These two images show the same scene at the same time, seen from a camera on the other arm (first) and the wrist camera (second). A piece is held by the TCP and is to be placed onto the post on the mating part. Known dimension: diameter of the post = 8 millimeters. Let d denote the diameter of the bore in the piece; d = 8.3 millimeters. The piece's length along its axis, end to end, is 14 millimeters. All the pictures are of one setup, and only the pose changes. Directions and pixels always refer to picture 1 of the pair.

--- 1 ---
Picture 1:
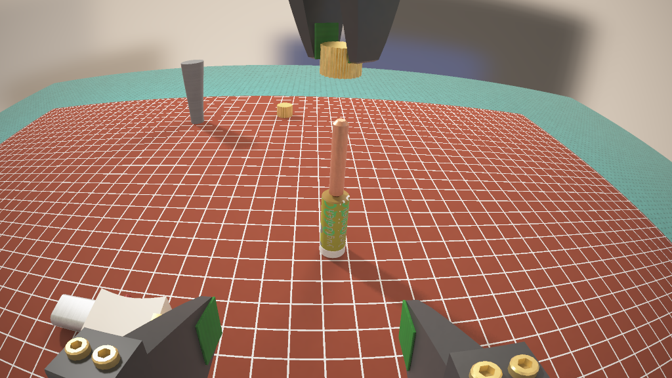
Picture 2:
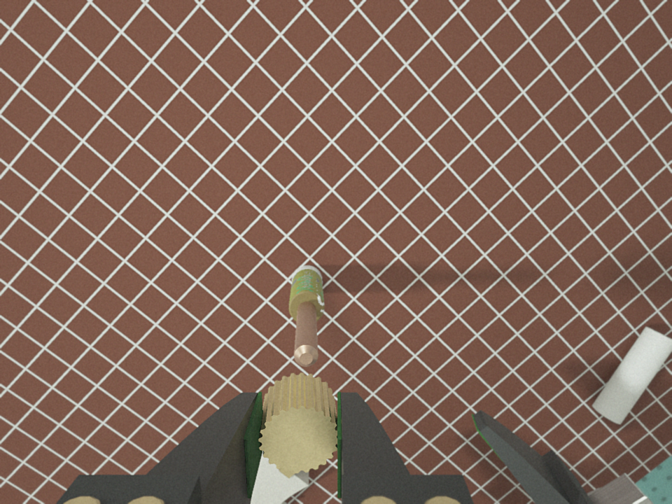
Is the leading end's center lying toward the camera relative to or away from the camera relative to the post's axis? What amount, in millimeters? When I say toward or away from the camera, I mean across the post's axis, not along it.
Away, 0.5 mm
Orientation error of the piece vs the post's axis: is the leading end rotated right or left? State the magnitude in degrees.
0°
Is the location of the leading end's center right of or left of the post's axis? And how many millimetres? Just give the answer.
Left, 1.8 mm
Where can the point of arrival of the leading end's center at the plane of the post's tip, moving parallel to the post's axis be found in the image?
(337, 119)

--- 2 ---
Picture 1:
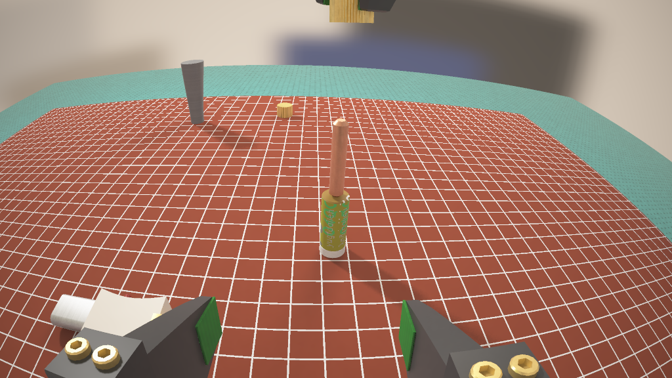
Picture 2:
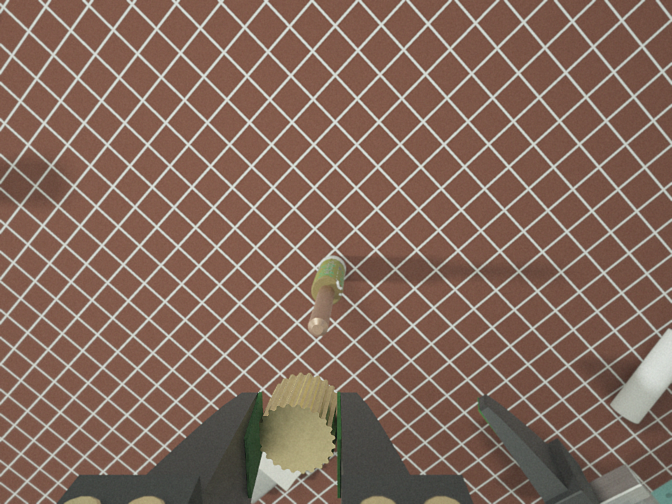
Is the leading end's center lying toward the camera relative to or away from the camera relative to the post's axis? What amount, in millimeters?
Toward, 1.4 mm
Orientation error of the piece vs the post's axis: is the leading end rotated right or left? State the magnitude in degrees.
Right, 3°
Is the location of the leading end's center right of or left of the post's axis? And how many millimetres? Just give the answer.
Right, 1.6 mm
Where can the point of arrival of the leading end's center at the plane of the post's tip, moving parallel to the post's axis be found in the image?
(344, 121)

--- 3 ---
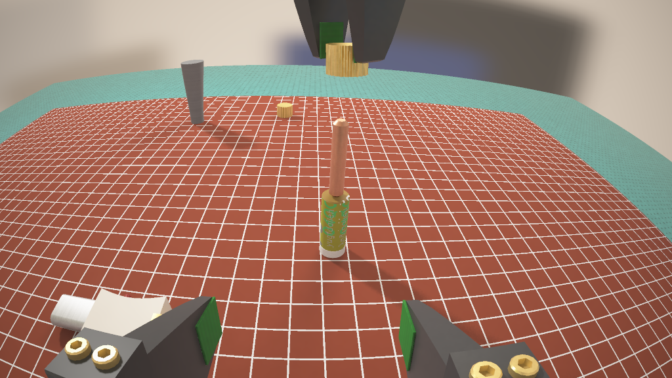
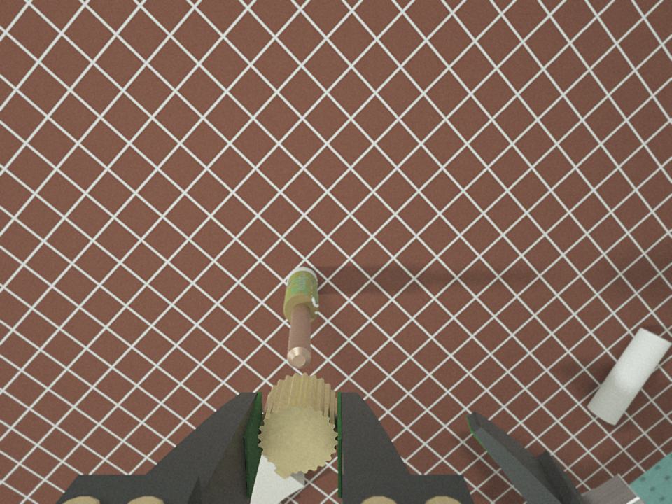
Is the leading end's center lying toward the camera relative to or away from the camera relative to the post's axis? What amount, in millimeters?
Toward, 1.0 mm
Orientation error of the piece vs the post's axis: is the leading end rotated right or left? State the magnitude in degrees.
Right, 3°
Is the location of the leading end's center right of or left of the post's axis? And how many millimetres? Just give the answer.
Right, 1.1 mm
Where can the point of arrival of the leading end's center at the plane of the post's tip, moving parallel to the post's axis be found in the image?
(343, 120)
